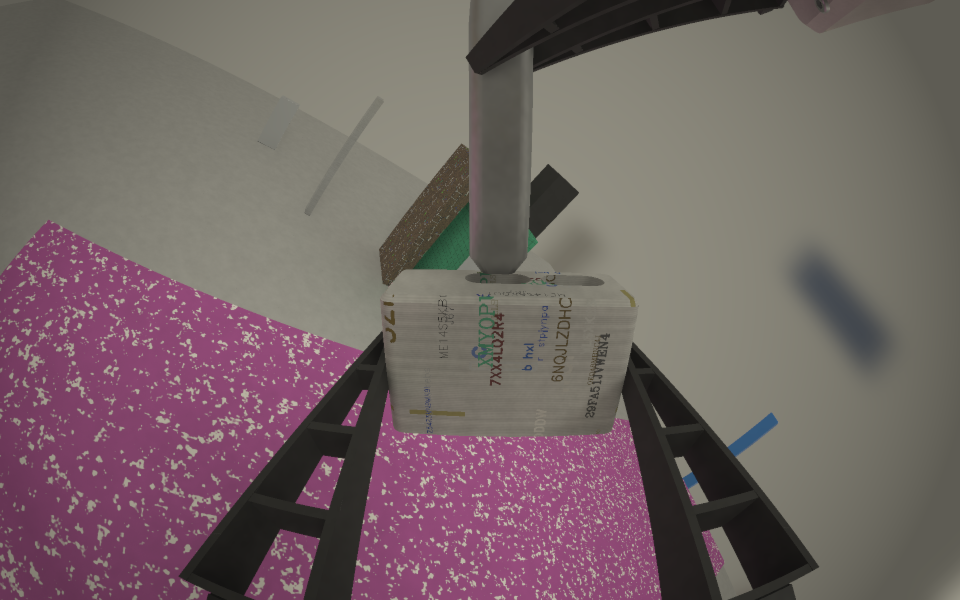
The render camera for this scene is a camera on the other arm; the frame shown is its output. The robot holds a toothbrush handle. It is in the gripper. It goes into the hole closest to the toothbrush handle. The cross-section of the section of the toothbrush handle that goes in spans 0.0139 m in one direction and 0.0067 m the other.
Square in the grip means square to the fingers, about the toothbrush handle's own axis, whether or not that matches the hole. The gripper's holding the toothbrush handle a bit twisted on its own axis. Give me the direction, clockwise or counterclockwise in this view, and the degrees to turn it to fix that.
Clockwise, 28°
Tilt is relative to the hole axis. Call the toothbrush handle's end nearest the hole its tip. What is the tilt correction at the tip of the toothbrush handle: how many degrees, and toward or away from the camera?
7° toward the camera
